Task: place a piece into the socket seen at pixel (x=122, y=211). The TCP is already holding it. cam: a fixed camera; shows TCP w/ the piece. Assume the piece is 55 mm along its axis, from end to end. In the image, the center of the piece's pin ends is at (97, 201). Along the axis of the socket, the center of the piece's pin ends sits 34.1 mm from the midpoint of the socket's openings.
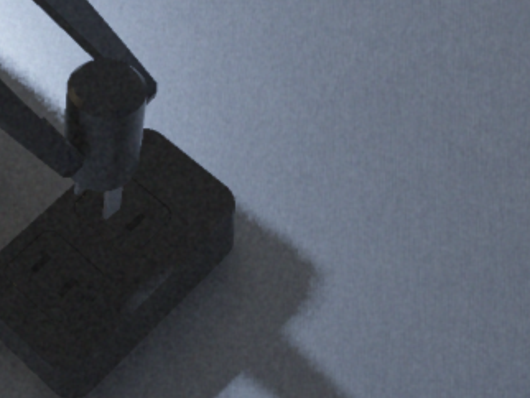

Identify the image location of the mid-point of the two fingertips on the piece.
(114, 133)
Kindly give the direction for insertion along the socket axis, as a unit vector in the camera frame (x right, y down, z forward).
[0.02, 0.55, 0.84]
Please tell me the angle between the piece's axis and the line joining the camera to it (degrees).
36
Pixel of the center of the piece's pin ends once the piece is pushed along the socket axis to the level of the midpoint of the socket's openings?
(104, 248)
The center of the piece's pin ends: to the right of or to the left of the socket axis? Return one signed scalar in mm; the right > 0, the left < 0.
-7.8
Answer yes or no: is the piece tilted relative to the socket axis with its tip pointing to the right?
no
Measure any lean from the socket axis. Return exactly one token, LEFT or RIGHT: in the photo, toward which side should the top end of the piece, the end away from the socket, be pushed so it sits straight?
LEFT
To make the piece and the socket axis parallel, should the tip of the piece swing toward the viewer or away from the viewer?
away
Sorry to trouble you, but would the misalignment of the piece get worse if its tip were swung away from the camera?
No
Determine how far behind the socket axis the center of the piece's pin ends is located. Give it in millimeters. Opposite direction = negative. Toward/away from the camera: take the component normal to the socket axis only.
-12.9
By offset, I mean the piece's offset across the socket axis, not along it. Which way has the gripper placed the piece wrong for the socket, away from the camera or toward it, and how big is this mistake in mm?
Toward the camera, 12.9 mm.
